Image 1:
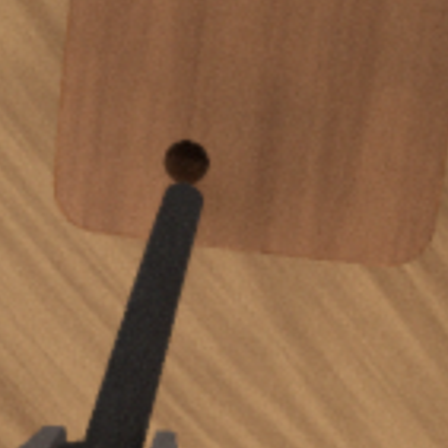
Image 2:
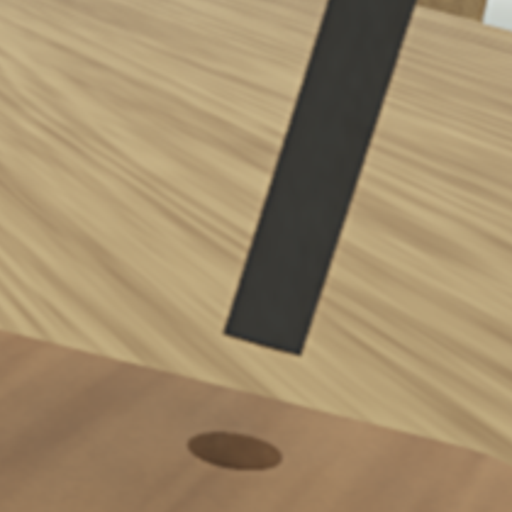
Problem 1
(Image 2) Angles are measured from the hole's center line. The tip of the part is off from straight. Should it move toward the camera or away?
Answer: away

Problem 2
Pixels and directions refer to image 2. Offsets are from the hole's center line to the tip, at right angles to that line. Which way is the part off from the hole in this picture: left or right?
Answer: right

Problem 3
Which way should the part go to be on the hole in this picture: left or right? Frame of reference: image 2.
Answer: left

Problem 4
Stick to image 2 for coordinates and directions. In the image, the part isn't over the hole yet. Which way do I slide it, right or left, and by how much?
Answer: Left, 0.7 mm

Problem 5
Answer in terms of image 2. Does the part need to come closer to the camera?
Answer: Yes.

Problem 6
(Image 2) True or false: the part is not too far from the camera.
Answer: False

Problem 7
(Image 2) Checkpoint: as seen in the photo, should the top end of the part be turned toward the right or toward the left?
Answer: left

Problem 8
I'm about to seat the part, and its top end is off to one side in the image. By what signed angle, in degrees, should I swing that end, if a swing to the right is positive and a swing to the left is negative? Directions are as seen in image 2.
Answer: -7.6°
